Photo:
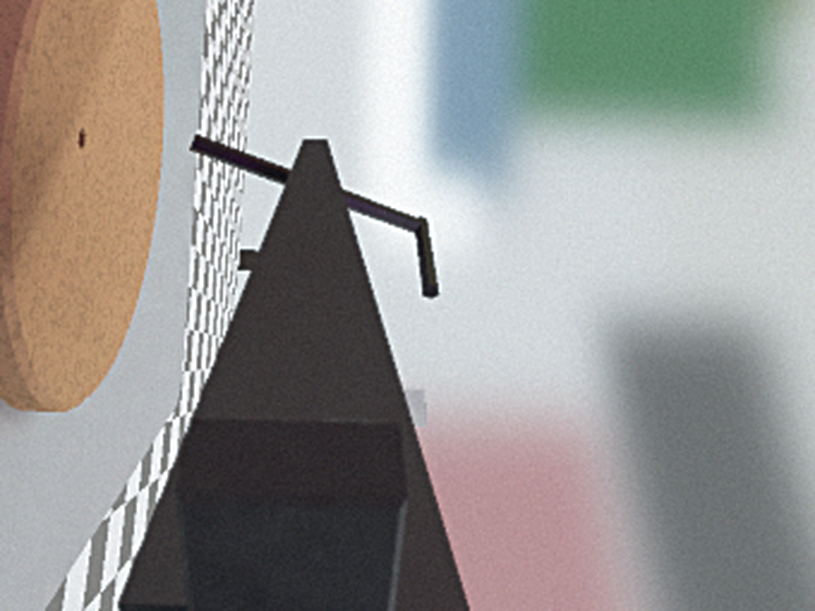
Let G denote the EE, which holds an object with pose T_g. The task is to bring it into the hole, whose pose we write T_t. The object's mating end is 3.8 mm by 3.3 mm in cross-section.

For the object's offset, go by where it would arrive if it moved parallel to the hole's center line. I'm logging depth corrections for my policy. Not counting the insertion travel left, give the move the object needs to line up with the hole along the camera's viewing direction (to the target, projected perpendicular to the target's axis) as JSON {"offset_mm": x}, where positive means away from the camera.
{"offset_mm": -2}
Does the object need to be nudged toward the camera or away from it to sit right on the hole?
Toward it
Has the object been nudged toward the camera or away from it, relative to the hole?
Away from it
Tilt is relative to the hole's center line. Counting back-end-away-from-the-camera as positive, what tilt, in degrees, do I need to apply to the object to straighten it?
-11 degrees
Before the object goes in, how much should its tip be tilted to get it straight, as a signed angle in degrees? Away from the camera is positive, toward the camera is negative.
+11°
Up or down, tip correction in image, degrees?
Down 19°
